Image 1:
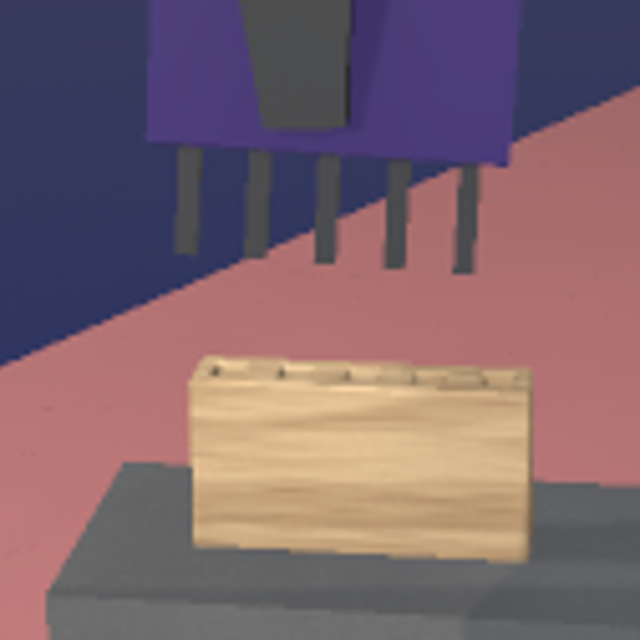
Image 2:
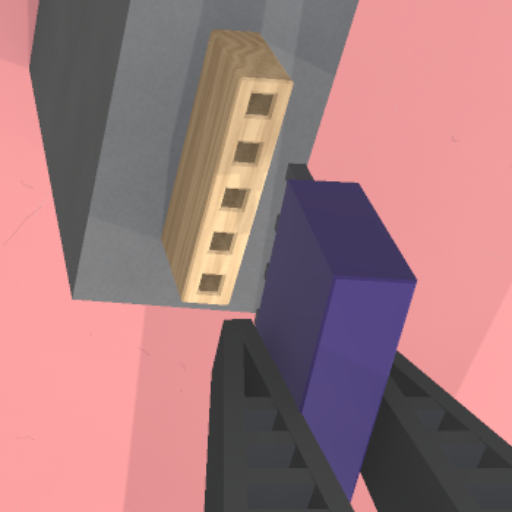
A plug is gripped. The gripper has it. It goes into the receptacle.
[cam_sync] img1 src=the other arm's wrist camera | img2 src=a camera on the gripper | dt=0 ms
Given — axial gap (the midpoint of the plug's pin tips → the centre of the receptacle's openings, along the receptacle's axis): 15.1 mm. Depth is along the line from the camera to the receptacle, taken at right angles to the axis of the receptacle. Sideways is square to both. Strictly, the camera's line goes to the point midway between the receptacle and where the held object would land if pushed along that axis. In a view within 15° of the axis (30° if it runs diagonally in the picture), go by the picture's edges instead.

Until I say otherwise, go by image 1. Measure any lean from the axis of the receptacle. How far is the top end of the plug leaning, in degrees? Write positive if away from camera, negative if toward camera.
+4°
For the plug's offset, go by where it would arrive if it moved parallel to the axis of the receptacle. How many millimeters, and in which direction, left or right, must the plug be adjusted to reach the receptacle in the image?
4 mm, right
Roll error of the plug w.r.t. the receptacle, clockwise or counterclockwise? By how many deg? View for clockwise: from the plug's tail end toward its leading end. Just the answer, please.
counterclockwise, 3°
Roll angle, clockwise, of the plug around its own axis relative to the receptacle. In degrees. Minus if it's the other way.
-3
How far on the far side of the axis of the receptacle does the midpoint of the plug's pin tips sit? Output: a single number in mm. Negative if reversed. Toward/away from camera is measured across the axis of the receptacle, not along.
-3
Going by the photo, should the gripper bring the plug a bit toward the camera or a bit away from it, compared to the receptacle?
A bit away from the camera, 3 mm.
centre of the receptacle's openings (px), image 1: (362, 374)
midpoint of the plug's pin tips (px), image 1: (324, 261)
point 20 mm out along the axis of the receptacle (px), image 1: (360, 213)
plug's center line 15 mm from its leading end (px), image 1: (331, 134)
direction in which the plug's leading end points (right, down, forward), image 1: [-0.06, 0.98, 0.18]
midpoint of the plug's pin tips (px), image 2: (273, 270)
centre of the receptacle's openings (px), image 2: (234, 199)
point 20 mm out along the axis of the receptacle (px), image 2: (264, 264)
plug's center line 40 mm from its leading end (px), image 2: (332, 424)
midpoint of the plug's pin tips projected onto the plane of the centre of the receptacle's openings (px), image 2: (250, 221)
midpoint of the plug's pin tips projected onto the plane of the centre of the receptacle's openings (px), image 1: (326, 384)
